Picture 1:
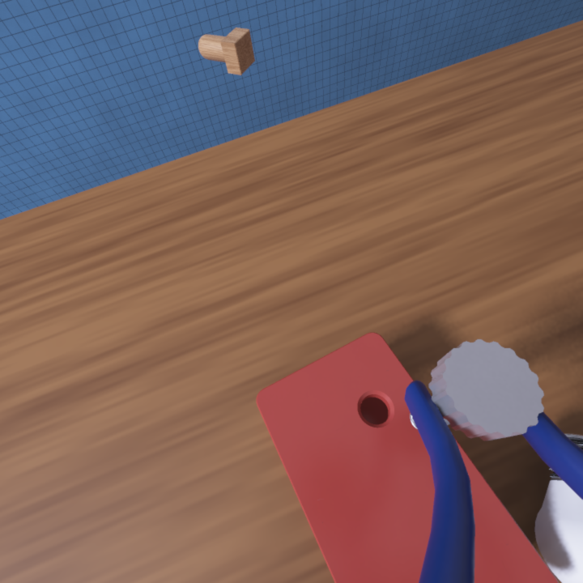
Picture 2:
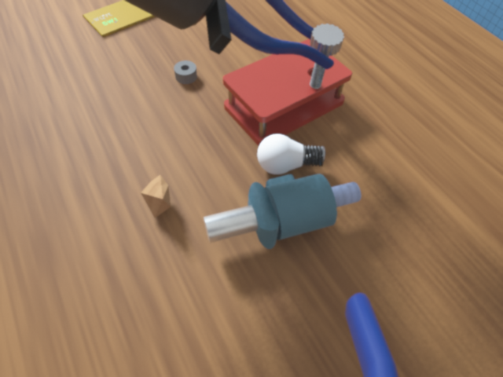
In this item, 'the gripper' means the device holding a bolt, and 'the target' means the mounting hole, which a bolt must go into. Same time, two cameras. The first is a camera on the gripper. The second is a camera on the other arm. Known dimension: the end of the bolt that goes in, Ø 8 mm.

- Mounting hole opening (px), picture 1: x=375, y=408
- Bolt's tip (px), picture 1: x=422, y=418
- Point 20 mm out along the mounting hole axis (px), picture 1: x=384, y=394
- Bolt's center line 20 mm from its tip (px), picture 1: x=448, y=405
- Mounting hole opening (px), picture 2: x=315, y=72
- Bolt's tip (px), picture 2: x=315, y=84
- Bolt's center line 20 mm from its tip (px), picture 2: x=321, y=62
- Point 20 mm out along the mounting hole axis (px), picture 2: x=320, y=48
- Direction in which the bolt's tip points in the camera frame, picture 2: [-0.03, 0.47, 0.88]
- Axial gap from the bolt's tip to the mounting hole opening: 0.0009 m
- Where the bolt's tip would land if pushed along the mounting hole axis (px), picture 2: x=315, y=85
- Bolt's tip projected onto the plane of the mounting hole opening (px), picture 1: x=421, y=419

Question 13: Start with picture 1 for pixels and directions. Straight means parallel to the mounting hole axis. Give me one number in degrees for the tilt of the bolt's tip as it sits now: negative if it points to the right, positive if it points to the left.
+5.3°

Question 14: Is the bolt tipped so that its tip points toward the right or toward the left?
Its tip points toward the left.

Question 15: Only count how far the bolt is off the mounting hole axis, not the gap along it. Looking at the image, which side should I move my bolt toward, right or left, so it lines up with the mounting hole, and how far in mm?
Left, 13.6 mm

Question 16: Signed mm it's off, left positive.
-13.6 mm

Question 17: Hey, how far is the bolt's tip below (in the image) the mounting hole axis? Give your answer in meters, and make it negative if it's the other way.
+0.0035

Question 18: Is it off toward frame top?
No

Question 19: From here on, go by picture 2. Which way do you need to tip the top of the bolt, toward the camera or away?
away

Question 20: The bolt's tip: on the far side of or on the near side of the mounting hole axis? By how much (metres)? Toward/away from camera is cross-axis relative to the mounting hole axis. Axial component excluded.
0.0139 m to the near side
